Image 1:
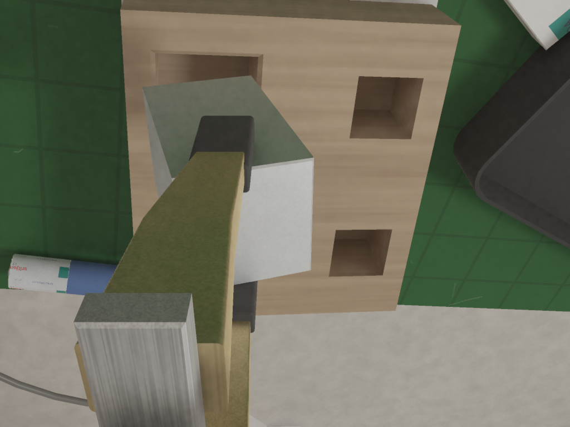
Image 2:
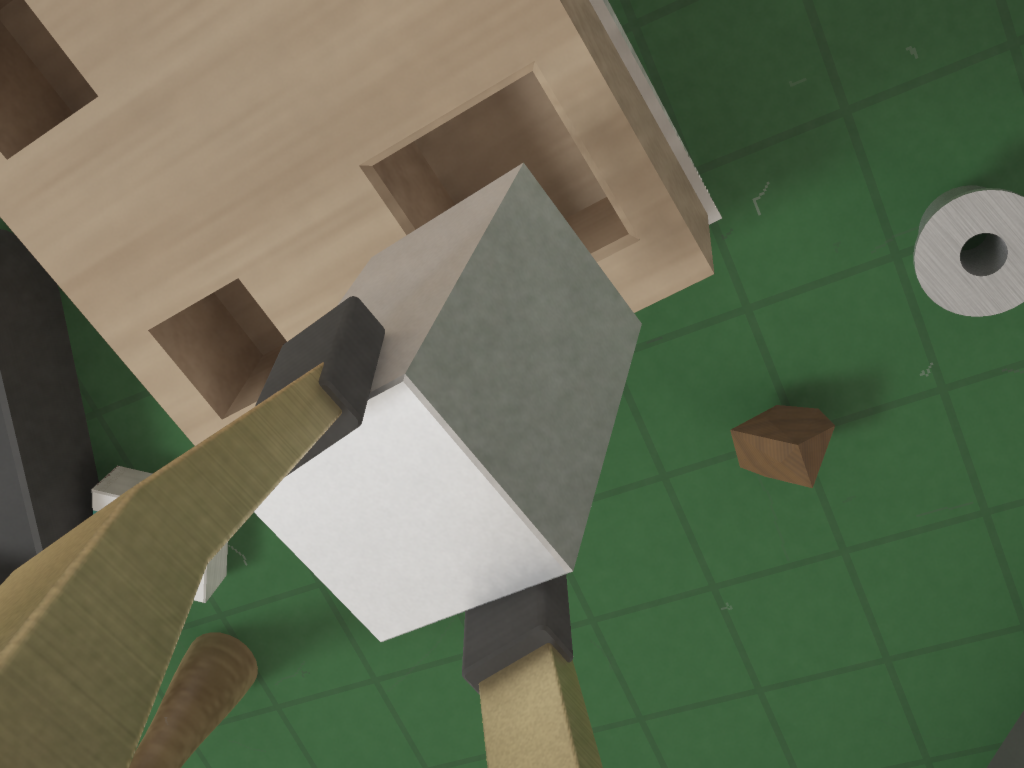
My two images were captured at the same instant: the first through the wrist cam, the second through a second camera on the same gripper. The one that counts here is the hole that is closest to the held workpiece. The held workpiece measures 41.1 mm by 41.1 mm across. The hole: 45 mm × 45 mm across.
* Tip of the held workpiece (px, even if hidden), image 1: [201, 130]
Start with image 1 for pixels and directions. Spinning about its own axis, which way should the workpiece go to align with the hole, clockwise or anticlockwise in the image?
It should go clockwise.
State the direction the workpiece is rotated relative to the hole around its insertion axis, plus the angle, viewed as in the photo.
counterclockwise, 5°
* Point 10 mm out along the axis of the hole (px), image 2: [494, 218]
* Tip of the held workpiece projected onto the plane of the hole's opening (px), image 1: [198, 92]
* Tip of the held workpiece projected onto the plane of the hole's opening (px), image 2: [525, 215]
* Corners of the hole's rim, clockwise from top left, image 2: [370, 168], [531, 73], [628, 237], [471, 317]
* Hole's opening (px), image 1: [206, 104]
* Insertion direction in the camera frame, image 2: [0.11, -0.50, 0.86]
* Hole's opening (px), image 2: [499, 203]
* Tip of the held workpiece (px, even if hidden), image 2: [505, 288]
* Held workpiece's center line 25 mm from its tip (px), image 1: [214, 158]
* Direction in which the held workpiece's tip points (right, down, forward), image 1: [-0.30, -0.51, 0.80]
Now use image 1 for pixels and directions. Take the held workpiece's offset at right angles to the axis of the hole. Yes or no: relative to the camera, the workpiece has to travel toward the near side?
No
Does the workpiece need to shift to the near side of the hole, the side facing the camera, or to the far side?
far
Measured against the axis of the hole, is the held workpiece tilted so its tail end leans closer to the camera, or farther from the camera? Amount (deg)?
0°
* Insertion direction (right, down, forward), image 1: [-0.14, -0.53, 0.84]
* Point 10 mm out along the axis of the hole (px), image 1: [207, 113]
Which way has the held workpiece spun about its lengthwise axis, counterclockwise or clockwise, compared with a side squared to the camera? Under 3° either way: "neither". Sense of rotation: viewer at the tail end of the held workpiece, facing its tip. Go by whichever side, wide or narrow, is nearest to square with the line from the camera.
Clockwise
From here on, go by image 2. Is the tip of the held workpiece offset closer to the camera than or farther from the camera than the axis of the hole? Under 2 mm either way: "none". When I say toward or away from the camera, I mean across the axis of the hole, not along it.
none
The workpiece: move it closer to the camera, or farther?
Closer
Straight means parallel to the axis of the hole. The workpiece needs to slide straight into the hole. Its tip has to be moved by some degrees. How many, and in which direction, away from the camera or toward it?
7 degrees, away from the camera.
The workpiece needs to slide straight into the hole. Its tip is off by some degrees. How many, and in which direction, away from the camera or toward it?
7 degrees, toward the camera.
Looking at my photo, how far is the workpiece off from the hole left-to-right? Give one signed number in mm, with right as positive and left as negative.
+7 mm
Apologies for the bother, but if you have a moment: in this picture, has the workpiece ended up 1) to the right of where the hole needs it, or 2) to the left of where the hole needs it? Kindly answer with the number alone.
1
